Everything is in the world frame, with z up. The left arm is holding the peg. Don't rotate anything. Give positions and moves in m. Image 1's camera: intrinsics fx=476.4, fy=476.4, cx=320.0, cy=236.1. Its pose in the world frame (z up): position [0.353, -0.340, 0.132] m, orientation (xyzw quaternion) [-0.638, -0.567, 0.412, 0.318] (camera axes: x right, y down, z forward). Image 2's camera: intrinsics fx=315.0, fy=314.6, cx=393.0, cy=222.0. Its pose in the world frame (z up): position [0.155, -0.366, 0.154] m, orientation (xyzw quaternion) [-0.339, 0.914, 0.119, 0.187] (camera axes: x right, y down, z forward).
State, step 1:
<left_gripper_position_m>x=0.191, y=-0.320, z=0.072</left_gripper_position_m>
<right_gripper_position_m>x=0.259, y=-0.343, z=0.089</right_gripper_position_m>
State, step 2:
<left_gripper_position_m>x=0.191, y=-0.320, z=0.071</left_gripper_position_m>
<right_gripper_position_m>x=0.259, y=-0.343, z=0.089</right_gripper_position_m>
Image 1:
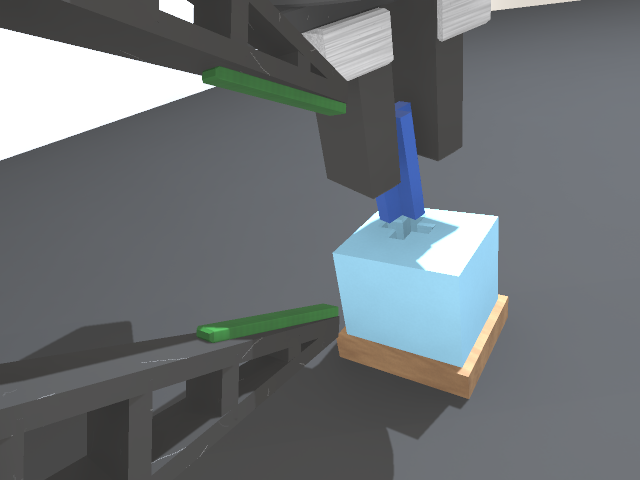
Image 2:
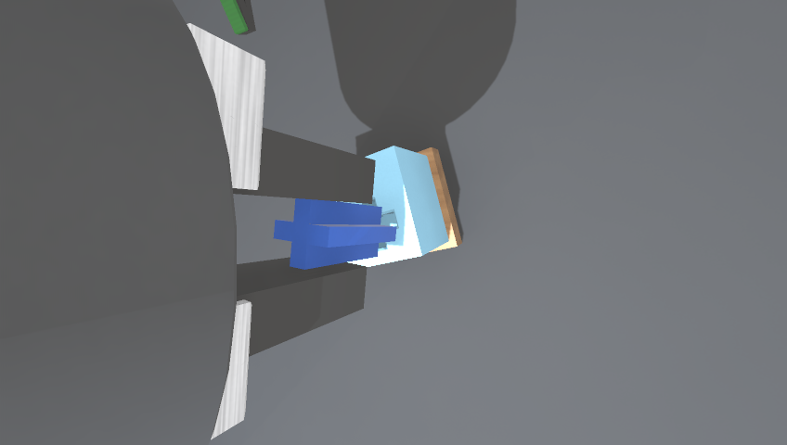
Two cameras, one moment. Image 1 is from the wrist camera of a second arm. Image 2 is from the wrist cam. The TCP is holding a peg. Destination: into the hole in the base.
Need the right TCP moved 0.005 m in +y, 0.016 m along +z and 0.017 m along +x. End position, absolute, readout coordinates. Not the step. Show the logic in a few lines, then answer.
Now at x=0.259, y=-0.343, z=0.089
Move by x=0.017, y=0.005, z=0.016
x: 0.259 + 0.017 = 0.276
y: -0.343 + 0.005 = -0.338
z: 0.089 + 0.016 = 0.105
=> x=0.276, y=-0.338, z=0.105
